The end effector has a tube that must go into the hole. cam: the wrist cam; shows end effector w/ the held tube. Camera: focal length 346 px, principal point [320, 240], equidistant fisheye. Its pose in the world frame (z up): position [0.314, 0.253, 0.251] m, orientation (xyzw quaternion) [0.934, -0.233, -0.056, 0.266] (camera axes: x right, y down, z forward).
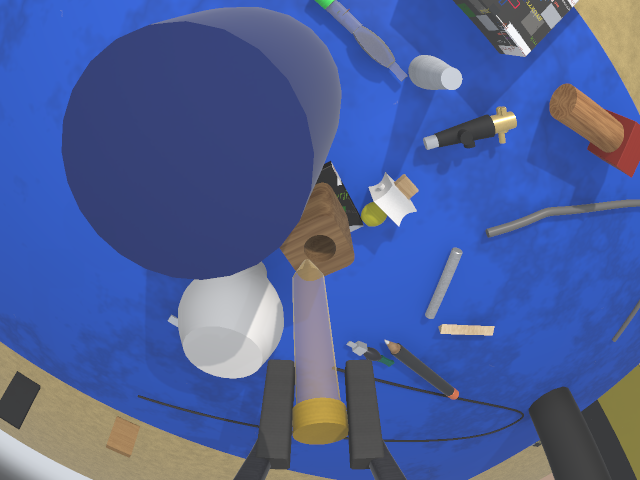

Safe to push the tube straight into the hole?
No. Swing the tube's rear end 3.3 degrees left and 2.7 degrees towards the camera, pivoting on its tip. Move the tube 0.0067 m right and 0.0067 m towards the camera. Then guide it straight in.
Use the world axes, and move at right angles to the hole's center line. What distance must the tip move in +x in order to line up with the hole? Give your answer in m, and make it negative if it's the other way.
0.0090
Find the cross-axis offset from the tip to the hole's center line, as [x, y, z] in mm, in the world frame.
[9.0, 2.8, 0.0]
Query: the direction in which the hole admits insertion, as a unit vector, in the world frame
[0.00, 0.00, -1.00]
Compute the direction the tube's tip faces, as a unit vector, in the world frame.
[-0.03, 0.07, -1.00]
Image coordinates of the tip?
[307, 262]
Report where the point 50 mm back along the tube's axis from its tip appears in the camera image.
[312, 336]
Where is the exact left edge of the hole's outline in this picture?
[303, 248]
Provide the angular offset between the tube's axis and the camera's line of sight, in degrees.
37.9 degrees
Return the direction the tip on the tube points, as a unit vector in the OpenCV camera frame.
[-0.08, -0.56, 0.82]
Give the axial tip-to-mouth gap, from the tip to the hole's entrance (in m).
0.0023 m
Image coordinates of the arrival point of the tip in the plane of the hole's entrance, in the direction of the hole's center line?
[307, 259]
